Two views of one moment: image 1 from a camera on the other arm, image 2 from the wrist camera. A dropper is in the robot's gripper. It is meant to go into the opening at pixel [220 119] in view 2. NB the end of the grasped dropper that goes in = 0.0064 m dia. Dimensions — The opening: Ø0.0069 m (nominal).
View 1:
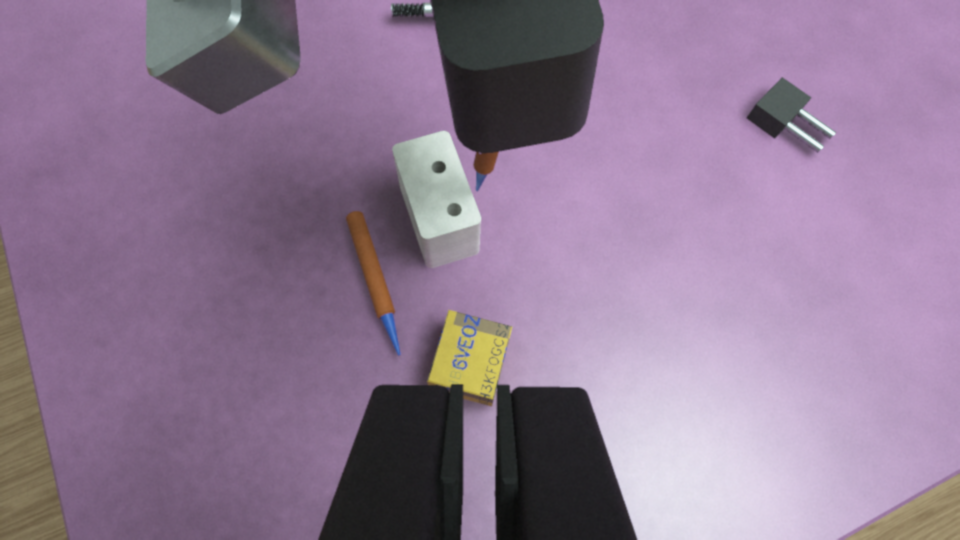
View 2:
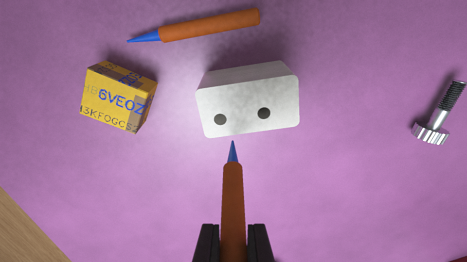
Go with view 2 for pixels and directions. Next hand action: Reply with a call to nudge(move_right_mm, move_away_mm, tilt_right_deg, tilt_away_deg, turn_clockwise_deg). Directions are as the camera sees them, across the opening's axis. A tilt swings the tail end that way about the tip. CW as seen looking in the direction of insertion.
nudge(-7.2, -11.2, -1, -7, 0)
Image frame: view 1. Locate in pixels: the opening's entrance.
(454, 209)
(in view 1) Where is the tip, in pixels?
(477, 190)
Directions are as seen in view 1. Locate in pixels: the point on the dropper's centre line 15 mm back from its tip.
(481, 173)
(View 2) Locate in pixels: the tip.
(232, 141)
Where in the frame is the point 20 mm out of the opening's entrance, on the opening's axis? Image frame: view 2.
(218, 137)
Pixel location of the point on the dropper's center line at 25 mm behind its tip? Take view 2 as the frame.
(232, 174)
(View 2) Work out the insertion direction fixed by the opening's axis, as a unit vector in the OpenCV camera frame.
[0.00, -0.46, 0.89]
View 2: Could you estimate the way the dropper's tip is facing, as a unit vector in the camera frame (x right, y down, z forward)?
[-0.01, -0.57, 0.82]
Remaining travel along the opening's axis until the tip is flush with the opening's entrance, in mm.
2.9 mm
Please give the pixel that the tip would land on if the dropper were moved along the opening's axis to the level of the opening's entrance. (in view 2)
(232, 138)
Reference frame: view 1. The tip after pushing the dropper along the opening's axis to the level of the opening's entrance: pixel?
(476, 193)
